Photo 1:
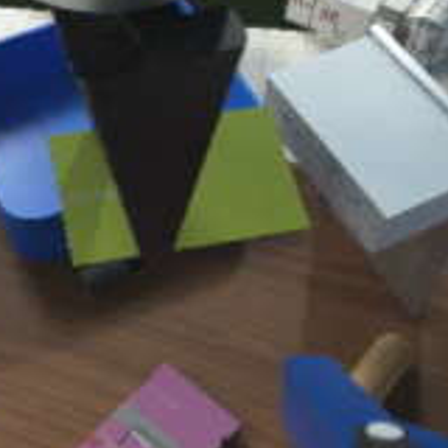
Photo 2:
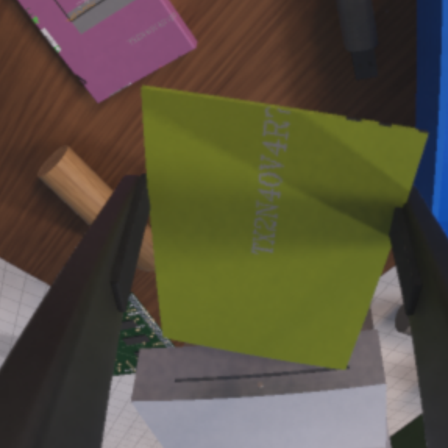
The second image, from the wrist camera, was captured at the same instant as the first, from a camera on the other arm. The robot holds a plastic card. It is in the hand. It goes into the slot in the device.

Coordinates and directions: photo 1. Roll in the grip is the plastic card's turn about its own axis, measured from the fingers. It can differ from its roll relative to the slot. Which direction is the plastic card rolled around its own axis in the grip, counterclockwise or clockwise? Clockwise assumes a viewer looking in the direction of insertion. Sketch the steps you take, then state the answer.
Across its leading end, its midline runs from (270, 109) to (309, 224)
Square in the fingers, that would run from (268, 116) to (312, 218)
So it's rolled about 9° clockwise
So: clockwise
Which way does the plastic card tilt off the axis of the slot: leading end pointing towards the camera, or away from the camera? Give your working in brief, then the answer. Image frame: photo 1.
If it were straight, the plastic card would be seen about 63° from end-on
It's seen about 68° from end-on
Its rear end leans 68 - 63 = 5° away from the camera, so its leading end points towards the camera
So: towards
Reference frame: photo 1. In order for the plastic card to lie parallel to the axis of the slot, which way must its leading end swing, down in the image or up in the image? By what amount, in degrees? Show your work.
Leading end at (289, 165)
50 mm back along its center line: (158, 184)
If it were straight, that would be at (169, 215)
The difference has a component of 32.9 px up in the image
At about 2.84 px/mm, that's 32.9 / 2.84 = 11.6 mm
Its rear end leans asin(11.6 / 50) = 13° that way, so its leading end points down in the image
So: 13 degrees up
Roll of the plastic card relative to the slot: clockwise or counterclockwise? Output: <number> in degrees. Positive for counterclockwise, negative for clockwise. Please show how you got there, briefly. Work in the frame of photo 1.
Across its leading end, its midline runs from (270, 109) to (309, 224)
Matched to the slot, that would run from (268, 116) to (312, 218)
So it's rolled about 9° clockwise
So: -9
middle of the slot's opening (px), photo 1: (316, 154)
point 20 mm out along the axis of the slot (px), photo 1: (270, 173)
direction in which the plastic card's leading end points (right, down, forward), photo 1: [0.97, -0.18, 0.14]
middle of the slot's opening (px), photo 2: (260, 375)
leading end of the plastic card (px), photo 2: (253, 354)
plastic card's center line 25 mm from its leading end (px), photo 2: (259, 305)
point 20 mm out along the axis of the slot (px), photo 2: (247, 338)
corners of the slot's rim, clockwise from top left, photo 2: (177, 378), (346, 365), (346, 369), (177, 382)
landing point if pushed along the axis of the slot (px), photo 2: (260, 375)
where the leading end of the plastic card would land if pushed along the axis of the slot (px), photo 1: (316, 153)
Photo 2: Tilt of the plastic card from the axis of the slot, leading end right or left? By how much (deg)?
12 degrees left
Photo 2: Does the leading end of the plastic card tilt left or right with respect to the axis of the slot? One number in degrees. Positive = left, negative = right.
12
